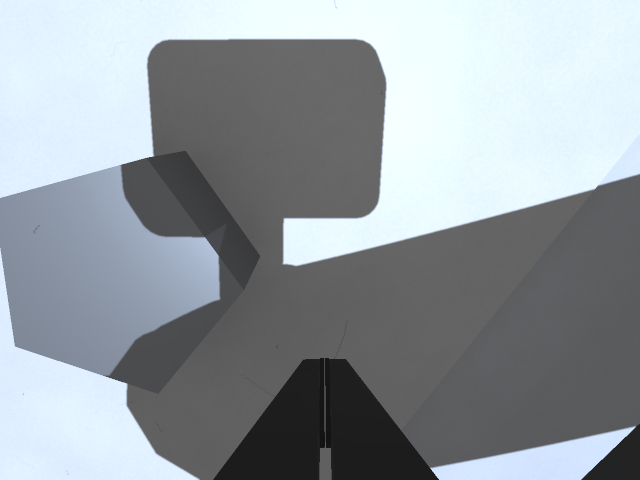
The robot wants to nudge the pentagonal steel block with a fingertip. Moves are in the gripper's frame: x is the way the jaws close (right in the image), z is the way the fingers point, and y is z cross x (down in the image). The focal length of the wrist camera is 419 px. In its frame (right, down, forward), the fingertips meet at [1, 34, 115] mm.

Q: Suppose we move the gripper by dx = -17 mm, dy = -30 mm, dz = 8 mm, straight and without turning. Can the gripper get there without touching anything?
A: No
